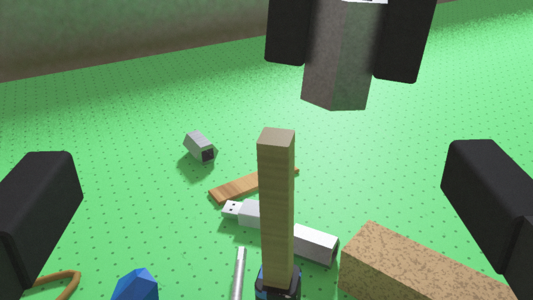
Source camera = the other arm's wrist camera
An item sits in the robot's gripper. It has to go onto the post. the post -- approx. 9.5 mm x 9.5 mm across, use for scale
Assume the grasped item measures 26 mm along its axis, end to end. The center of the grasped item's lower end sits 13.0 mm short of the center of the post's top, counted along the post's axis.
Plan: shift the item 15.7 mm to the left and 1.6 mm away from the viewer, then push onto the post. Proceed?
No. Tilt the item's top 6° to the left and 7° toward the viewer, pivoting on its leading end. Then make that move, and guide it straight on.
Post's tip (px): (275, 136)
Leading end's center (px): (334, 99)
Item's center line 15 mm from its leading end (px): (343, 42)
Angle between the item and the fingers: 0°
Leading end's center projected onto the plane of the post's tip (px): (331, 140)
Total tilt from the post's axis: 9°
